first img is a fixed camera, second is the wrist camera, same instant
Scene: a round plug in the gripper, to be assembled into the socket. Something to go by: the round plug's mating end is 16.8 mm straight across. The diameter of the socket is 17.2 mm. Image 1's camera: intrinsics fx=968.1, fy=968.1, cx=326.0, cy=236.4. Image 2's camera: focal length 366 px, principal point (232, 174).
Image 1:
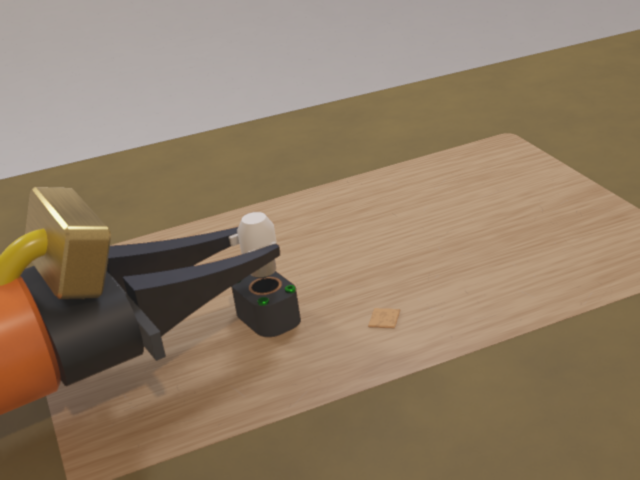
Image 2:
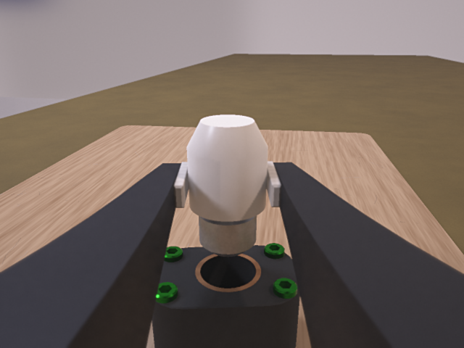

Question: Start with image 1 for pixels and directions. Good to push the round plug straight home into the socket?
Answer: Yes. It's lined up and straight, so slide it straight in.
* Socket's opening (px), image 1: (265, 285)
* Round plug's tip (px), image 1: (263, 273)
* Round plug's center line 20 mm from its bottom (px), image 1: (258, 244)
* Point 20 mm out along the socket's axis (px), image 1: (260, 257)
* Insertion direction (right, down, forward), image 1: [0.11, 0.87, 0.48]
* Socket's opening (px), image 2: (228, 270)
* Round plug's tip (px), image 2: (227, 245)
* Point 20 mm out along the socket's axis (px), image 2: (227, 211)
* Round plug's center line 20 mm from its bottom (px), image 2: (227, 183)
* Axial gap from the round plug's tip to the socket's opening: 0.009 m
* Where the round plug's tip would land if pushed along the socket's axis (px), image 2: (228, 270)
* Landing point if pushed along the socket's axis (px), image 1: (265, 285)
